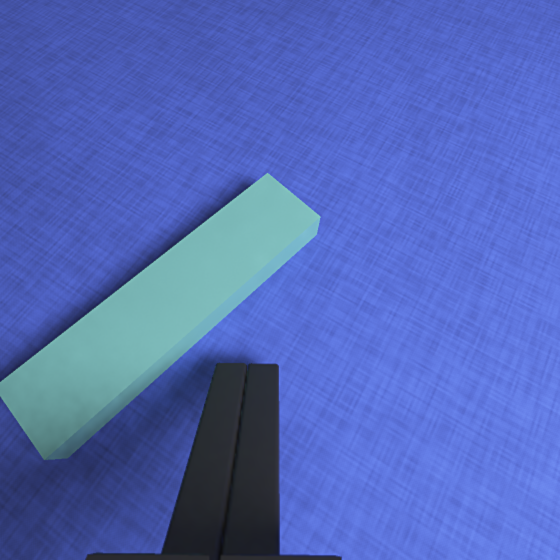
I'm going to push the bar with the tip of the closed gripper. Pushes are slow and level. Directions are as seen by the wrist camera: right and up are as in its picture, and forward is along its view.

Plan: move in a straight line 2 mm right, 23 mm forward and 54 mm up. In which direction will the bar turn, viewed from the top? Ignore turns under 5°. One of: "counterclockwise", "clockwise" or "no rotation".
counterclockwise
